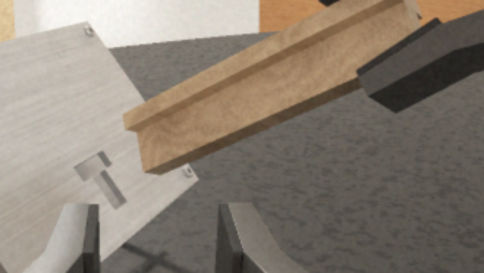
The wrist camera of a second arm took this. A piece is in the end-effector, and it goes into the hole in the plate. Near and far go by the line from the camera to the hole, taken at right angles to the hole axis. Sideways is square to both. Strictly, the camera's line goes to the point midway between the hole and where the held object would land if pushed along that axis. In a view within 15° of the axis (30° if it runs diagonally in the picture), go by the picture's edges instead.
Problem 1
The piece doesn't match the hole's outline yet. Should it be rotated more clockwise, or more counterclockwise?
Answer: It should be rotated more counterclockwise.

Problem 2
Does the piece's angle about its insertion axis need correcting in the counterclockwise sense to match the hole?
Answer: Yes.

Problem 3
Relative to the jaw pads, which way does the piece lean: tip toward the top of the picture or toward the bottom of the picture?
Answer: Up

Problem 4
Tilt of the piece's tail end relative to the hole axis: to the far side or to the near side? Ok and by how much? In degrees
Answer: 6° to the near side

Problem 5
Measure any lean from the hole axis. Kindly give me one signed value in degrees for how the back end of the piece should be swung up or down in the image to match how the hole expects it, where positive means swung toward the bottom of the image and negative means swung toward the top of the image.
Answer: -8°
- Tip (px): (147,146)
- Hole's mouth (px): (104,182)
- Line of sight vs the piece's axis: 53°
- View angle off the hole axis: 54°
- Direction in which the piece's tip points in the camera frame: [-0.70, 0.30, 0.65]
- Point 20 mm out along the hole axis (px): (144,154)
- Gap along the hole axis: 23 mm
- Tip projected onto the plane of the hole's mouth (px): (102,178)
